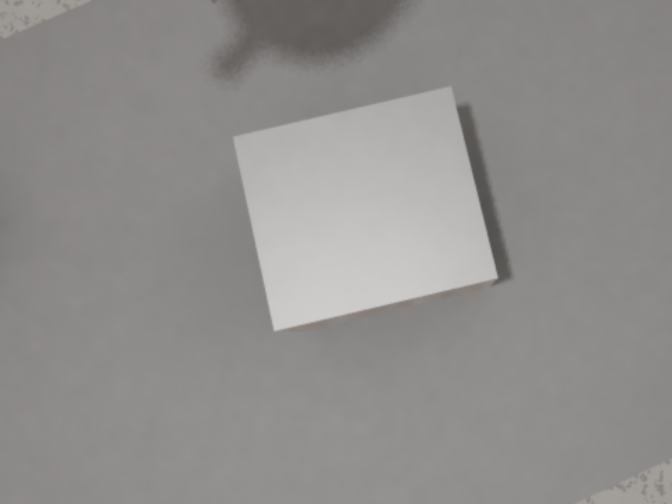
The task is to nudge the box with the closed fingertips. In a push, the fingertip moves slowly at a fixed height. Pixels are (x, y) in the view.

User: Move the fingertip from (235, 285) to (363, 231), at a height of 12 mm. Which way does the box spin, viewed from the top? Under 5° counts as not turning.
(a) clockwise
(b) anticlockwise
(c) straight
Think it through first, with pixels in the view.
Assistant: In the view, it goes mostly right.
The center of mass is at (371, 218). Projected to the push's height, it's at (375, 224).
The push's line passes through the center of mass.
Pushing right, through the center of mass, slides it with almost no turn.
Answer: c
